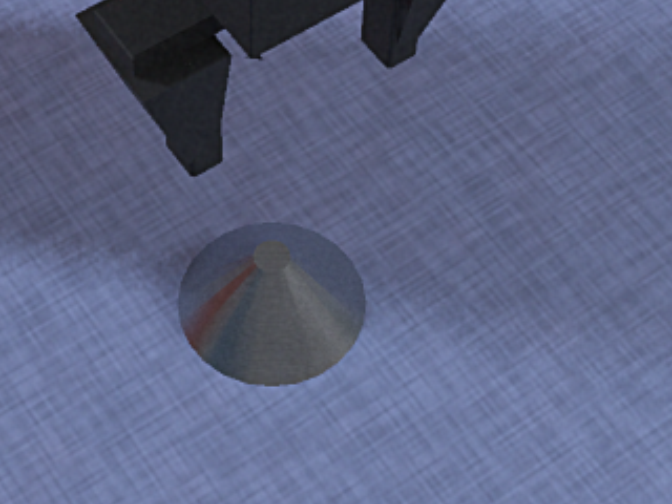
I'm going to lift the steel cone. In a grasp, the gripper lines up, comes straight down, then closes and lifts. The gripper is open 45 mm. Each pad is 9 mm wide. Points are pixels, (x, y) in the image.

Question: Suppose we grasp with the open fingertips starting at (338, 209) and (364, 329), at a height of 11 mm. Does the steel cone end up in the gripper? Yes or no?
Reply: No
